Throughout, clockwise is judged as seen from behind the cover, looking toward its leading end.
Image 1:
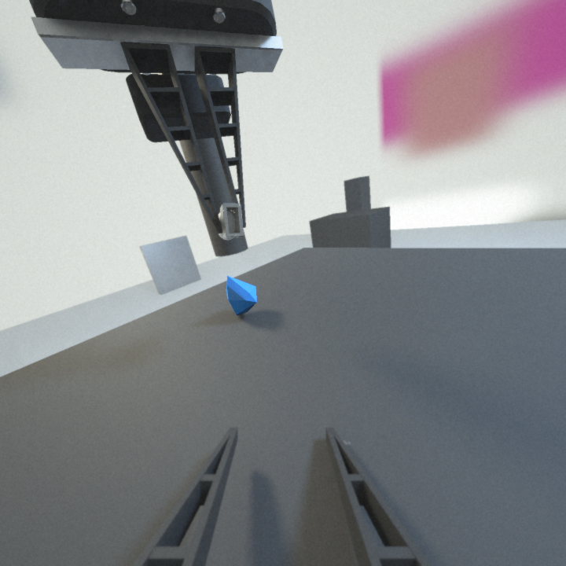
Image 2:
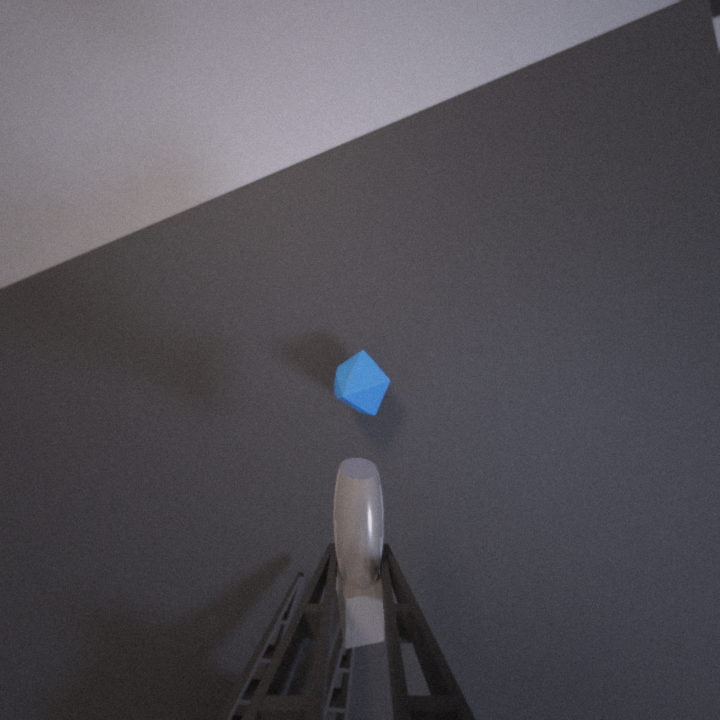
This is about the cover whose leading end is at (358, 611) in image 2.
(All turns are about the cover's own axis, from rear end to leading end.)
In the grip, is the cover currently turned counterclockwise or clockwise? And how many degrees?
counterclockwise, 11 degrees
